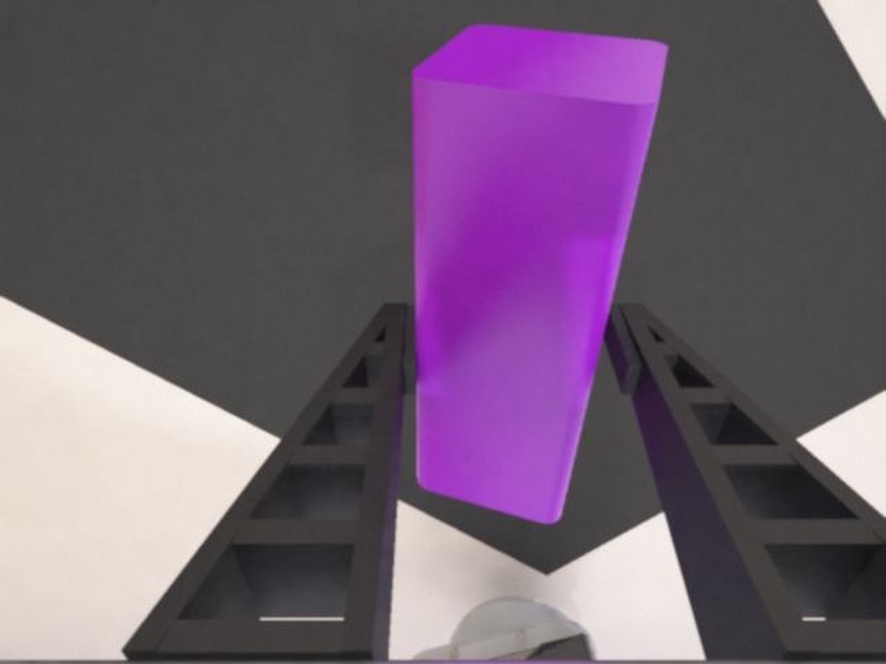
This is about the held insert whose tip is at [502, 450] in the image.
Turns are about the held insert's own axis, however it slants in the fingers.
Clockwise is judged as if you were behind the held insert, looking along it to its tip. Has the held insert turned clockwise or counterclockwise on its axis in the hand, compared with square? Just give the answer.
Clockwise

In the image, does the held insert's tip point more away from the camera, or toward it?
Away
